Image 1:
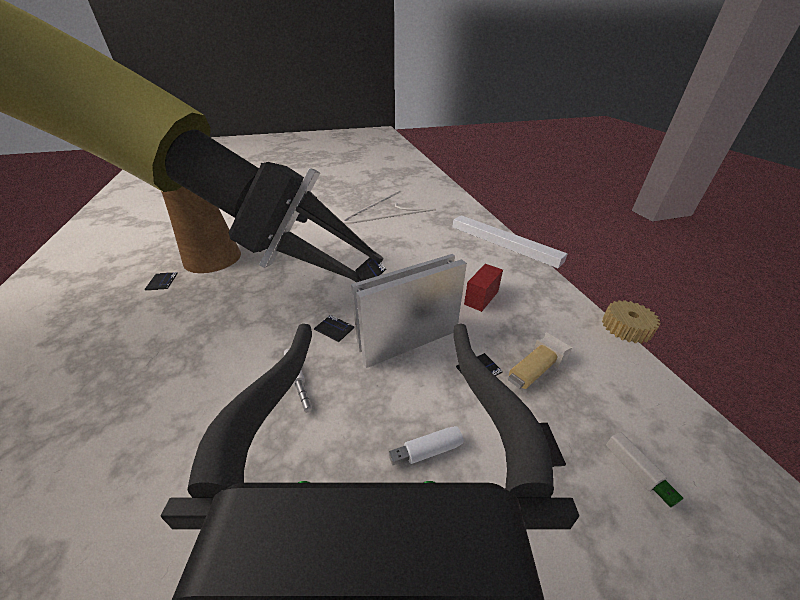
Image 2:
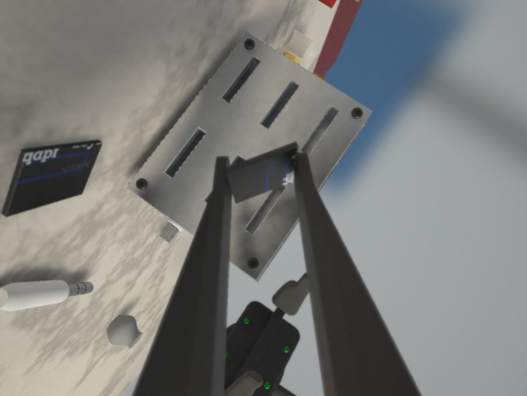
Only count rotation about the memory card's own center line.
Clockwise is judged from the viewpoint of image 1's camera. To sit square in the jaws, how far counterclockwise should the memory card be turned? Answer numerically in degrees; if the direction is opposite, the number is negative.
19.1
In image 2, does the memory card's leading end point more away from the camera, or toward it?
Away
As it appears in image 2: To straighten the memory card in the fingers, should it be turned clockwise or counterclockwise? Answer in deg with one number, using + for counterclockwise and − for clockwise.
-19.1
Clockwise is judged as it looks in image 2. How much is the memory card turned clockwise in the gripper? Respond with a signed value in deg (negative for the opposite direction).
-19.1
